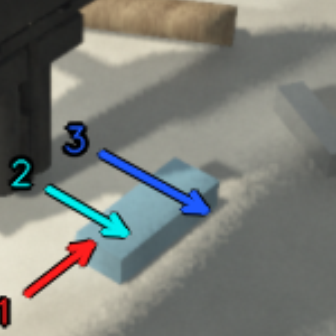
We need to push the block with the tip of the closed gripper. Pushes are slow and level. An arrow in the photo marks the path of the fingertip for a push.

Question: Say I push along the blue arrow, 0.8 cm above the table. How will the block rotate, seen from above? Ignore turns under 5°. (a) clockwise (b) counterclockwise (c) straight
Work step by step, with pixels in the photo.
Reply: The push goes from (102, 154) to (204, 210).
In the photo, it goes mostly right.
The center of mass is at (148, 218).
The push's line passes above the center of mass.
Pushing right, above the center of mass, turns it clockwise.
Answer: a
